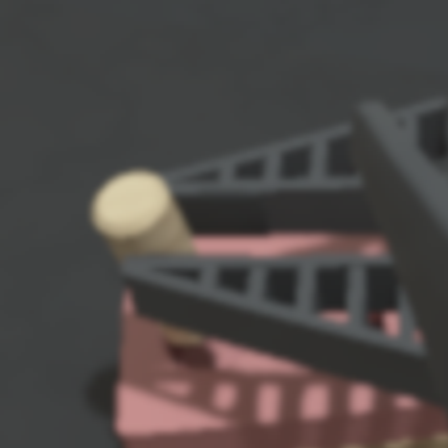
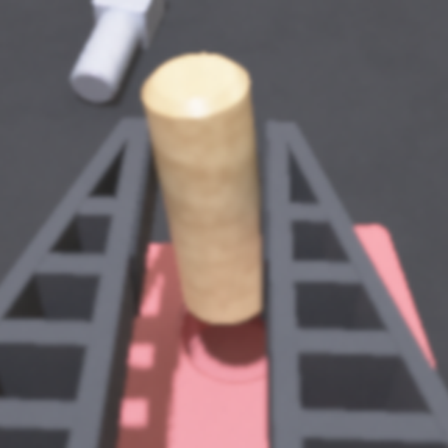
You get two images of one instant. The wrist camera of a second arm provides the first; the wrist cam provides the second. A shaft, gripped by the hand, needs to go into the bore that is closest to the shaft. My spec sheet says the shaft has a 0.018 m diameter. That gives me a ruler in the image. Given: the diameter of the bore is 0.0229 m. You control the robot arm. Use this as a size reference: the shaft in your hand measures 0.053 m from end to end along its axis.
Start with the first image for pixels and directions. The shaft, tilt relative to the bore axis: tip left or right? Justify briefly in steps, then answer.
Tip at (194, 318)
50 mm back along its center line: (131, 206)
If it were straight, that would be at (161, 185)
The difference has a component of 33.8 px left
At about 4.29 px/mm, that's 33.8 / 4.29 = 7.9 mm
Its back end leans asin(7.9 / 50) = 9° that way, so its tip points right
Answer: right
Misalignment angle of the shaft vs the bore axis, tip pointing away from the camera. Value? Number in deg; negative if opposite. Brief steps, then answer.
Tip at (194, 318)
50 mm back along its center line: (131, 206)
If it were straight, that would be at (161, 185)
The difference has a component of 11.5 px closer to the camera
At about 2.95 px/mm, that's 11.5 / 2.95 = 3.9 mm
Its back end leans asin(3.9 / 50) = 4° that way, so its tip points farther from the camera
Answer: 4
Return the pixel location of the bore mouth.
(207, 334)
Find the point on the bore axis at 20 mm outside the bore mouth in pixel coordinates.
(196, 287)
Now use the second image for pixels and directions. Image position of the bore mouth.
(235, 327)
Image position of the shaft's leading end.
(228, 294)
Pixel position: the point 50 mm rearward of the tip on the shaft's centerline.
(196, 91)
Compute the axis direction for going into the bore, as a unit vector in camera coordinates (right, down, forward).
[-0.01, 0.78, 0.63]
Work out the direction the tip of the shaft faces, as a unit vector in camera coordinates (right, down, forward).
[0.11, 0.85, 0.52]
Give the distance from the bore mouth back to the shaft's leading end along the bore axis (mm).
8.9 mm
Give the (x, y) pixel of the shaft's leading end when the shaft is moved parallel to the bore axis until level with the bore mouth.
(227, 318)
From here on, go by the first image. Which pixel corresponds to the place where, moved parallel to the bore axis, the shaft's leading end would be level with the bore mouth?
(199, 339)
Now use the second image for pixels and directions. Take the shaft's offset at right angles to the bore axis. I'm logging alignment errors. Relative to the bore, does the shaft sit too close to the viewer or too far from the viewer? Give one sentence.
It sits too far from the viewer.
